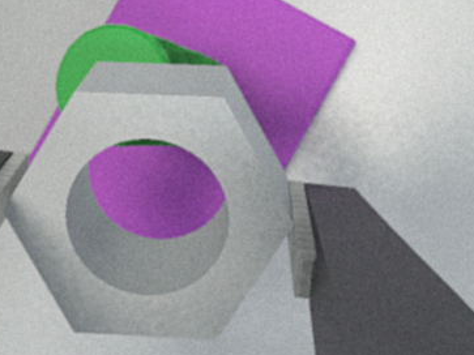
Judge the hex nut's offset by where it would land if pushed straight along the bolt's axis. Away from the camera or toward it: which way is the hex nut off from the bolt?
toward

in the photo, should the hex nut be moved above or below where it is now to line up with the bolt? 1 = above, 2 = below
1

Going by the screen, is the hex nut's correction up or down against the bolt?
The correction is up on the screen.

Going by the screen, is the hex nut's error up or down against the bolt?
The error is down on the screen.

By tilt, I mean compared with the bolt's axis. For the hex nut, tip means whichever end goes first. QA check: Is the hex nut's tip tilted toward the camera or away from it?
The tip is tilted 12° away from the camera.

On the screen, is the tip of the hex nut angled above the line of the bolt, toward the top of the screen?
Yes
